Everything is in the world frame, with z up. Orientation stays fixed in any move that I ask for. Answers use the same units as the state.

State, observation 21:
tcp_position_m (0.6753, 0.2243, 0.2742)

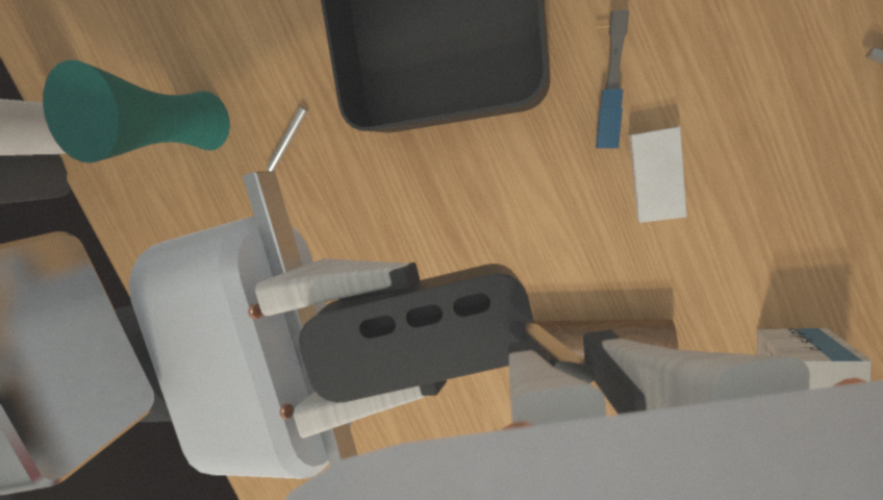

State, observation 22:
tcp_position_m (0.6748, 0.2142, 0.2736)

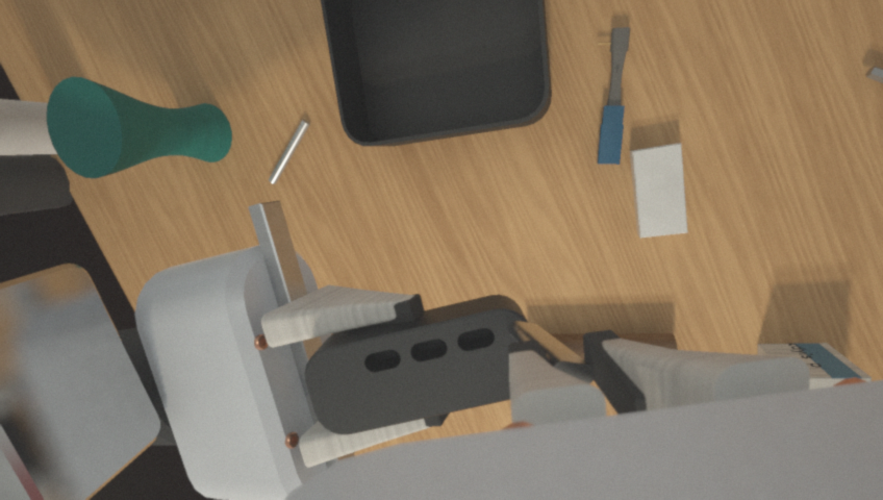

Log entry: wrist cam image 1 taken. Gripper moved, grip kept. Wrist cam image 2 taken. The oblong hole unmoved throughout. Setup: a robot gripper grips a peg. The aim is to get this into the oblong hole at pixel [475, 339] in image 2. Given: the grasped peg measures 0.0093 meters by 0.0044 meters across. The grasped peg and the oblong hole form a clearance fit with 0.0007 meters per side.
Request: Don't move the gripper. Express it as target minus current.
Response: (0.0000, 0.0000, 0.0000)
